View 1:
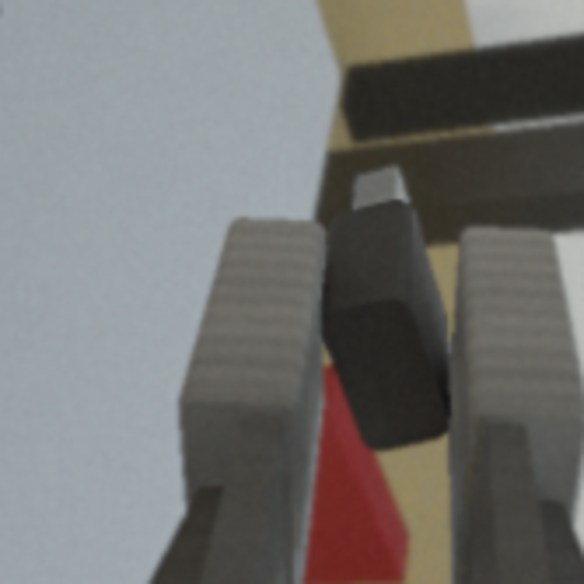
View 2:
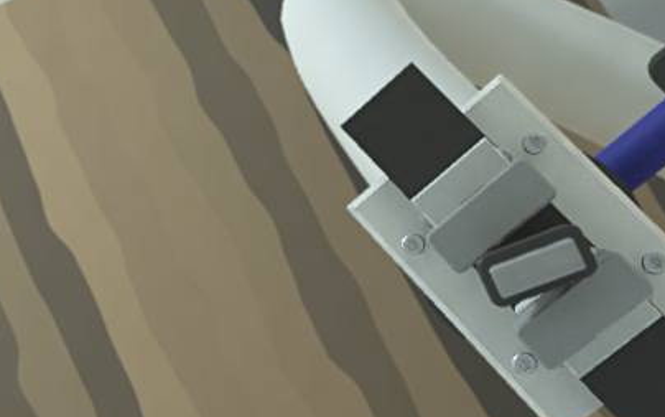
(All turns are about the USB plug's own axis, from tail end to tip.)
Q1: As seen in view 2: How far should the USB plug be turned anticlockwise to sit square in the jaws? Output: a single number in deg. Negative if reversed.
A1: 18.7
